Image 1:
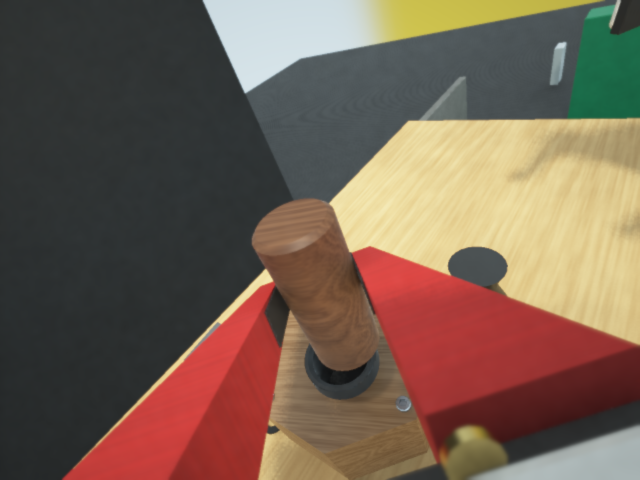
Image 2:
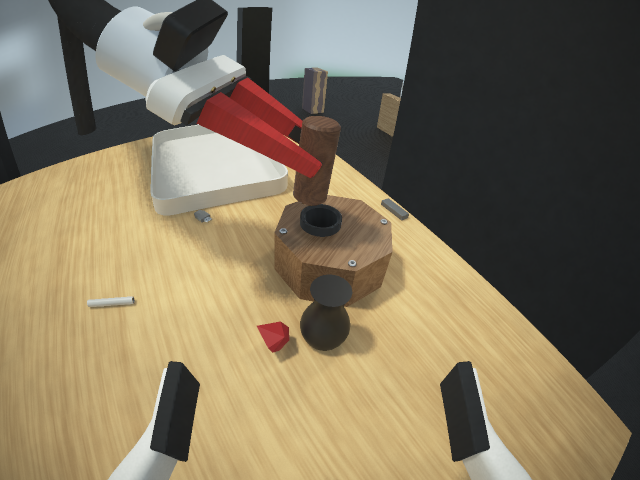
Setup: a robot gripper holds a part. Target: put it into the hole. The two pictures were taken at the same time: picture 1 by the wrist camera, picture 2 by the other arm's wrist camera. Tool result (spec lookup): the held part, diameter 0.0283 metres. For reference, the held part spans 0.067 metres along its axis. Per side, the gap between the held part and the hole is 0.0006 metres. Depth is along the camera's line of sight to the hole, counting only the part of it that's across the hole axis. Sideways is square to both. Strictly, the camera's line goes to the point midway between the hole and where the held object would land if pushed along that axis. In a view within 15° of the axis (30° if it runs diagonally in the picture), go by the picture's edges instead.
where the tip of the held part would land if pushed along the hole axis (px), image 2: (307, 218)
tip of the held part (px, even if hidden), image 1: (347, 342)
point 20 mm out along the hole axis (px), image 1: (327, 332)
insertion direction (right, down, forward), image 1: [0.31, 0.72, 0.62]
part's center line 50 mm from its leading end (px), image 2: (318, 142)
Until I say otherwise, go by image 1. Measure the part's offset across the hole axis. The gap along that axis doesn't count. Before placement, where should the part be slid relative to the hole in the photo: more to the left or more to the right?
It should be slid more to the left.
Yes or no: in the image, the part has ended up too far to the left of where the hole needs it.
No
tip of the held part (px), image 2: (309, 197)
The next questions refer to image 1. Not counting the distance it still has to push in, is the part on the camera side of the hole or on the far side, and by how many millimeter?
On the camera side, 11.8 mm.
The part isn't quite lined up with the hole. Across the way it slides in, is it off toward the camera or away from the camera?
toward
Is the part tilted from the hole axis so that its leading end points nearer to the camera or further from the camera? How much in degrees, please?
nearer, 3.7°
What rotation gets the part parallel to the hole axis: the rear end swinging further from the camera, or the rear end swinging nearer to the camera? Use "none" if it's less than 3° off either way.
nearer
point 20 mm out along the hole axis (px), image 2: (323, 196)
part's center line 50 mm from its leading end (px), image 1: (308, 258)
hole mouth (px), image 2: (321, 215)
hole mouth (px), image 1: (339, 354)
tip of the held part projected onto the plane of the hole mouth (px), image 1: (360, 367)
